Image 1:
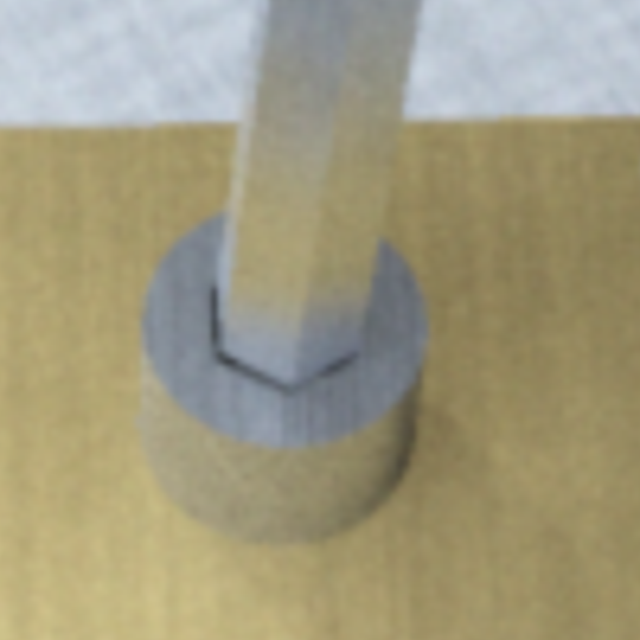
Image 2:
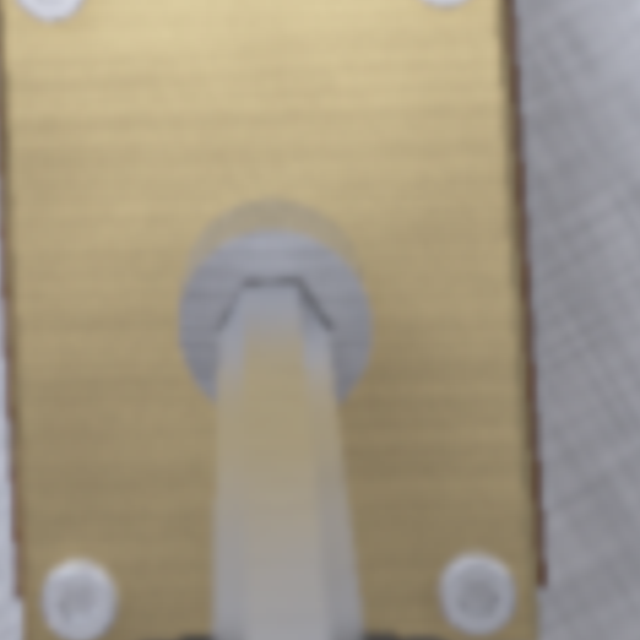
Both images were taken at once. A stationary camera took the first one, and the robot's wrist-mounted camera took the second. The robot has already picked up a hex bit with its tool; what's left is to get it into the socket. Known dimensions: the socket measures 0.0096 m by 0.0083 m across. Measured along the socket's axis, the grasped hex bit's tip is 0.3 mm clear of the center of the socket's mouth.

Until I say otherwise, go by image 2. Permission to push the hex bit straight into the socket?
Not yet. Tilt the hex bit's tail end 2° toward the viewer, pivoting on its tip. Then push it straight in.

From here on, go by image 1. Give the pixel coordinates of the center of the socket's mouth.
[284, 322]

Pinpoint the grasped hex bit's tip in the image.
[287, 322]

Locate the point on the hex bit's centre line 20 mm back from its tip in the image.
[317, 131]

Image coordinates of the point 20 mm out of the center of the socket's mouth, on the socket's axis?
[299, 133]

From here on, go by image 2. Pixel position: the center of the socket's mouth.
[275, 328]

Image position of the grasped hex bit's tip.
[272, 330]

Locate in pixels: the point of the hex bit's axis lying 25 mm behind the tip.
[278, 440]

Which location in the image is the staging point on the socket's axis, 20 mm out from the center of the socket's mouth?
[277, 402]

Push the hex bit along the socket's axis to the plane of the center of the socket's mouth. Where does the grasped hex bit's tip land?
[272, 329]

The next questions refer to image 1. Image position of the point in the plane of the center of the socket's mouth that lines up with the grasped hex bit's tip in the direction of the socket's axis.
[286, 325]
